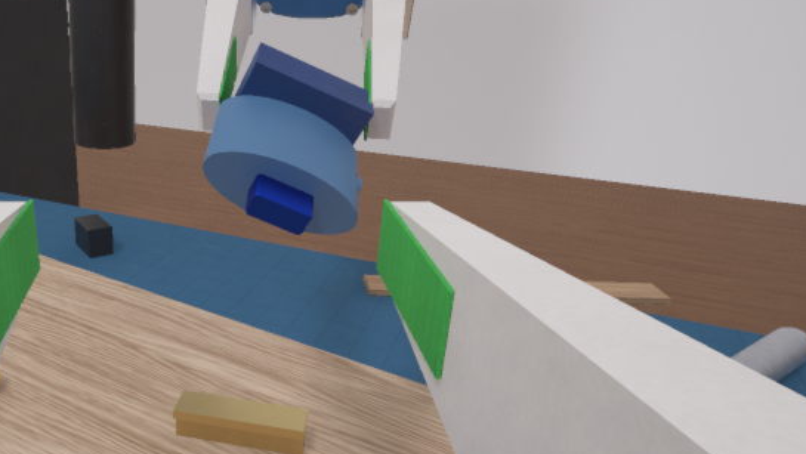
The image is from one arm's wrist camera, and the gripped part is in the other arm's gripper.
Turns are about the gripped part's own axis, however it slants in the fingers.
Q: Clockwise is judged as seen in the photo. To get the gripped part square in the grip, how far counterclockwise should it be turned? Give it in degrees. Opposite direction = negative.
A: 24

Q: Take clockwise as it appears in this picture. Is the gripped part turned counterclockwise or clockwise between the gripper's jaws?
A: Clockwise

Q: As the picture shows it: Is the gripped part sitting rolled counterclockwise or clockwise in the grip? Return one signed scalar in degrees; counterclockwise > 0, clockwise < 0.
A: -24
